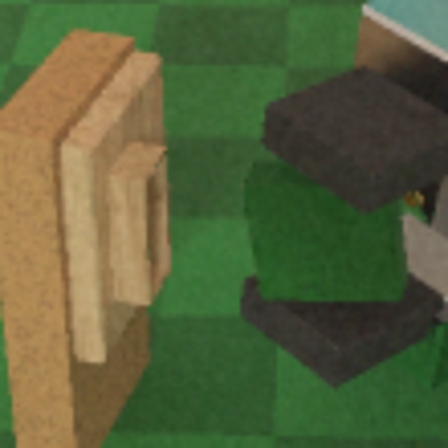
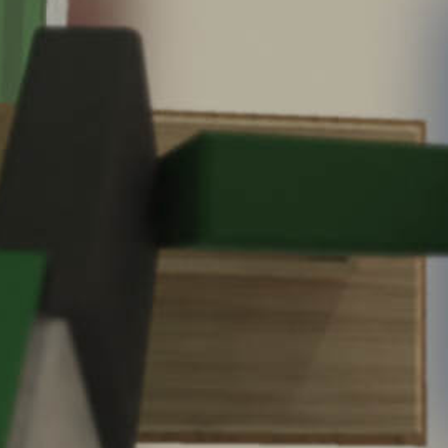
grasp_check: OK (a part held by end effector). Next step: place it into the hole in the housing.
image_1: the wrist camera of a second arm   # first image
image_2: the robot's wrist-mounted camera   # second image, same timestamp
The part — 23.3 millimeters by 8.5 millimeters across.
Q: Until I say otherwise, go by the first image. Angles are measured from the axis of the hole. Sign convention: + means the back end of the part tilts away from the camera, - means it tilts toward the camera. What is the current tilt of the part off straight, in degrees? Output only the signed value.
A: -2.6
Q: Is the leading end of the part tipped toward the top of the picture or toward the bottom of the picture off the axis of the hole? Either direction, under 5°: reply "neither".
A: Down
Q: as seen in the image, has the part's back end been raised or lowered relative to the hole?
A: it's been raised.
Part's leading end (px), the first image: (255, 230)
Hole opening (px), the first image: (158, 227)
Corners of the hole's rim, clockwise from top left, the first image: (164, 156), (168, 268), (151, 296), (146, 183)
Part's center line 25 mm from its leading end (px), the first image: (396, 231)
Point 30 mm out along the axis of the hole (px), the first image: (321, 253)
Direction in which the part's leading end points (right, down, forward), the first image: [-0.95, 0.01, 0.30]
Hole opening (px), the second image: (241, 217)
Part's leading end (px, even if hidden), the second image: (274, 208)
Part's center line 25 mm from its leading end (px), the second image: (352, 194)
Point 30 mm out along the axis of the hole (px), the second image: (263, 185)
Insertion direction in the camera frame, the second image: [-0.11, 0.20, 0.97]
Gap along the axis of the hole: 17.9 mm
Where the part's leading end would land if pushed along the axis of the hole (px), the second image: (260, 225)
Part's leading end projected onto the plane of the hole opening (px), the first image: (159, 215)
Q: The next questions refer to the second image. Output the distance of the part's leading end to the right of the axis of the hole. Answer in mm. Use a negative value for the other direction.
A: 2.0
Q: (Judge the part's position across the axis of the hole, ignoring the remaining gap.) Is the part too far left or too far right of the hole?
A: right
